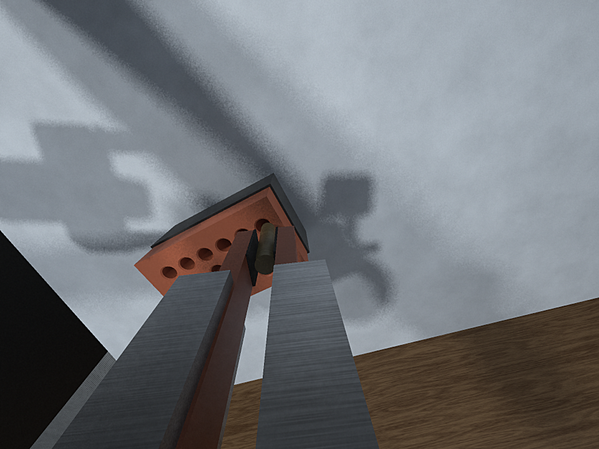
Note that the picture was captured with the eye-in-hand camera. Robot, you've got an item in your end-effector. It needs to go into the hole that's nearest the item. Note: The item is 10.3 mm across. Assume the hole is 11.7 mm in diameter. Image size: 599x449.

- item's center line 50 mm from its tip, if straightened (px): [260, 267]
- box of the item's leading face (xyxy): [261, 222, 275, 235]

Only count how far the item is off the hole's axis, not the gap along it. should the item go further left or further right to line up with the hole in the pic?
further left

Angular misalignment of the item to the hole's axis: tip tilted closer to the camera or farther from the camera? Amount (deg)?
farther, 9 degrees

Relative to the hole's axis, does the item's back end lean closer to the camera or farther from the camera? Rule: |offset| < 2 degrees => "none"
closer
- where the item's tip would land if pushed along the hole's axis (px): [268, 225]
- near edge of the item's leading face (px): [269, 222]

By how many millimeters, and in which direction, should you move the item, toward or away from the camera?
1.5 mm away from the camera

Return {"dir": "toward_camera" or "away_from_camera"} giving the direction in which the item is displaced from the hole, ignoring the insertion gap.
{"dir": "toward_camera"}
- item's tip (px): [268, 229]
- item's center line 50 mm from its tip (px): [266, 255]

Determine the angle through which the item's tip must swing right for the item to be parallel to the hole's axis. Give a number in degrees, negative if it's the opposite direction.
2
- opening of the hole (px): [263, 226]
